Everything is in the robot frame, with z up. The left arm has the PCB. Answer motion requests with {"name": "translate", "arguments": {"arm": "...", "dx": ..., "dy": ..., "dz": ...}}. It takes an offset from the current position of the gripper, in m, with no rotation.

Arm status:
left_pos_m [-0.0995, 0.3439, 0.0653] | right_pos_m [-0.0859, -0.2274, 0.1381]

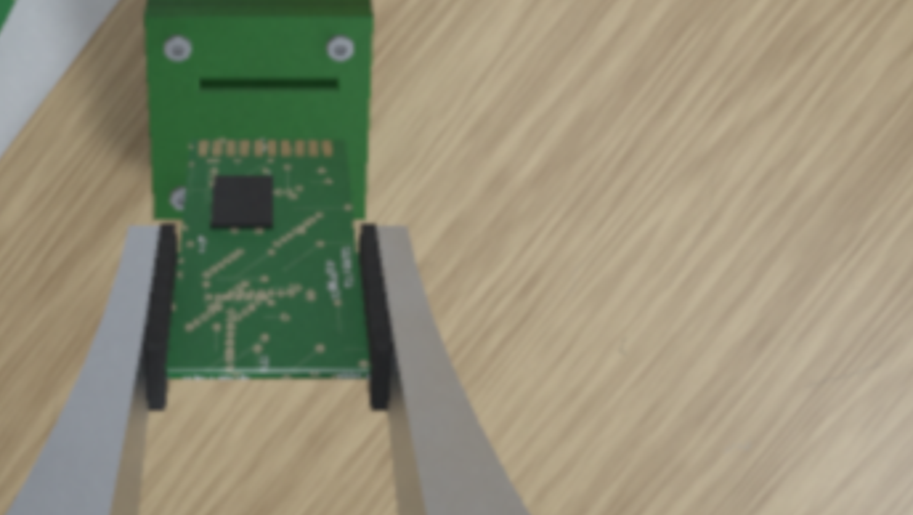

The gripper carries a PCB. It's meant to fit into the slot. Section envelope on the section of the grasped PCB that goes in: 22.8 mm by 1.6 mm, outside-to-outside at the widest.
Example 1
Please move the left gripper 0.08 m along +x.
{"name": "translate", "arguments": {"arm": "left", "dx": 0.0800, "dy": 0.0000, "dz": 0.0000}}
